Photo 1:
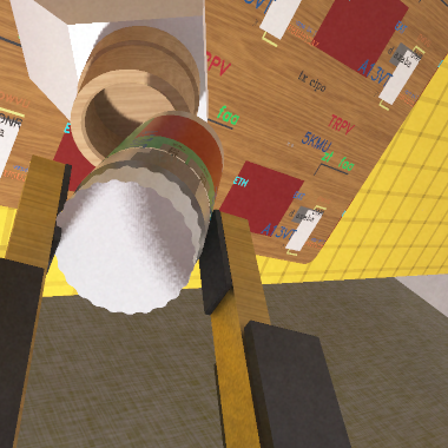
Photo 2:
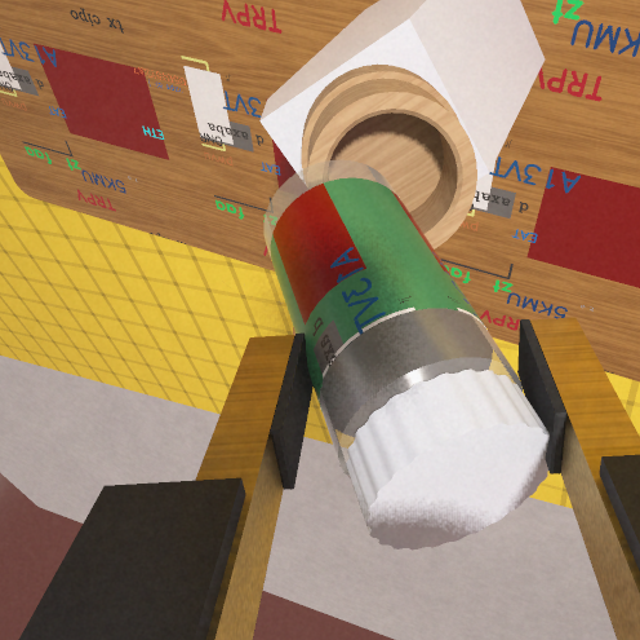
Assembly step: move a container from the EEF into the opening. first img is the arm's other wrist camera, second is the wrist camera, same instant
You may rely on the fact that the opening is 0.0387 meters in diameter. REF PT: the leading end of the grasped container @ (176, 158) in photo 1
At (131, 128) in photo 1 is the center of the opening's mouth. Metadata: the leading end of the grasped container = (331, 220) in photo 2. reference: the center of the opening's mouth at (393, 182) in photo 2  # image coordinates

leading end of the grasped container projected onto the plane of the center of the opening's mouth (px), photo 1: (178, 138)
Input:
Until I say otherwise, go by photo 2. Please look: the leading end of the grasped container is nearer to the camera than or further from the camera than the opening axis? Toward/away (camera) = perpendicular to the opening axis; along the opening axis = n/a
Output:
further
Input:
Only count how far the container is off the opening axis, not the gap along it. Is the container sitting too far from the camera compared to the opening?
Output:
Yes
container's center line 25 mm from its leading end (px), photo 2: (358, 274)
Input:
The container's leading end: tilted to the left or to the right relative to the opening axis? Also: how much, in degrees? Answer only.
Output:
10 deg left
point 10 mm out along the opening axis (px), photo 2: (397, 193)
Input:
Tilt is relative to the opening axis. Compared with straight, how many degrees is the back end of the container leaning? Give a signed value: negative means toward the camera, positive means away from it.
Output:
+15°
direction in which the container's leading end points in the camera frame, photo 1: [0.19, -0.38, 0.91]
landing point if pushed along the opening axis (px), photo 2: (329, 202)
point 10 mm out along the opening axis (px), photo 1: (128, 141)
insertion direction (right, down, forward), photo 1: [0.09, -0.64, 0.76]
